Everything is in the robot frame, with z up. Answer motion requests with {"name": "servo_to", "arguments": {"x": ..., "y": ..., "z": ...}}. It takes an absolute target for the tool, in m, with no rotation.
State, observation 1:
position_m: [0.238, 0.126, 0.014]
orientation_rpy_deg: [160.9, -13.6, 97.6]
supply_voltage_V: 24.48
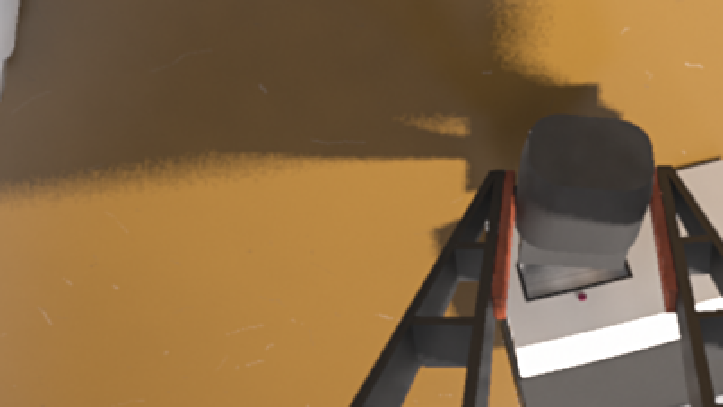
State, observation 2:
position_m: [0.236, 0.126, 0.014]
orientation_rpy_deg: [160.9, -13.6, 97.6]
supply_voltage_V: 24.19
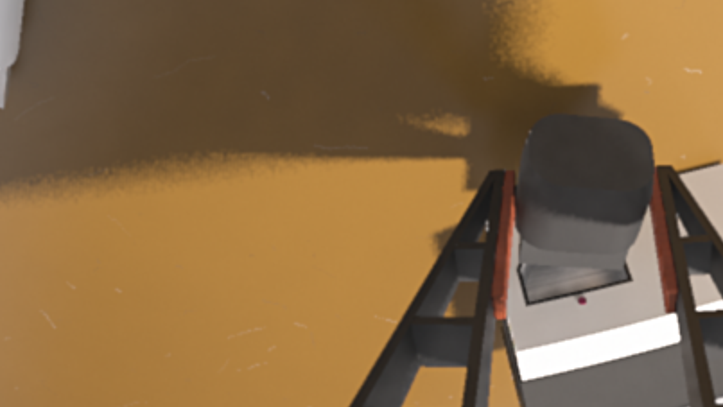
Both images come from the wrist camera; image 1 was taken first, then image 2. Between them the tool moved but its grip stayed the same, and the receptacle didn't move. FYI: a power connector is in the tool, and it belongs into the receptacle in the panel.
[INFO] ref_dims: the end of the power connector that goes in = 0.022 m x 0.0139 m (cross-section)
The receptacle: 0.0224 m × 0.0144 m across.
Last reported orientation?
[160.9, -13.6, 97.6]
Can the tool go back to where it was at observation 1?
{"name": "servo_to", "arguments": {"x": 0.238, "y": 0.126, "z": 0.014}}
